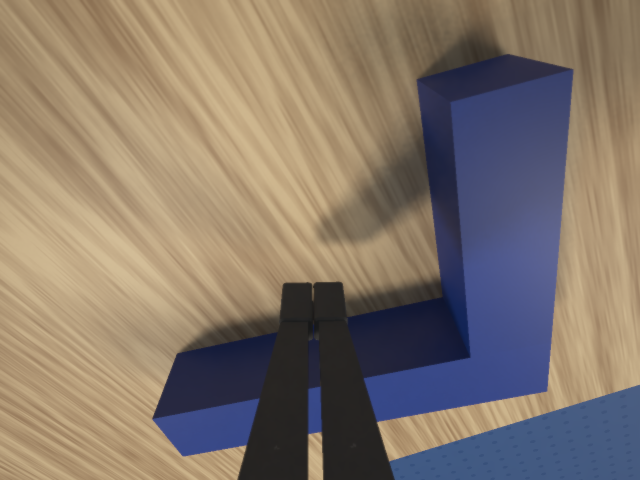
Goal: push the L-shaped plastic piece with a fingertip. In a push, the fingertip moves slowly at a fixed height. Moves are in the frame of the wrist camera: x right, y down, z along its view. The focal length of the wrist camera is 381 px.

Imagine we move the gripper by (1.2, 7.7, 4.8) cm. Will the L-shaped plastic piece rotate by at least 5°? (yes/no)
yes

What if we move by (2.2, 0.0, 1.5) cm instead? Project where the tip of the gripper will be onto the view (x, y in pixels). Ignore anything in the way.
(379, 286)

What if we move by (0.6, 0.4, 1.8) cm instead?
(330, 296)

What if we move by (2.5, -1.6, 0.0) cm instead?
(397, 237)

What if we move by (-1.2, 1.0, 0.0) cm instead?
(273, 327)

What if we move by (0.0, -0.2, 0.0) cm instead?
(312, 287)

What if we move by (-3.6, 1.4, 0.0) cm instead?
(188, 340)
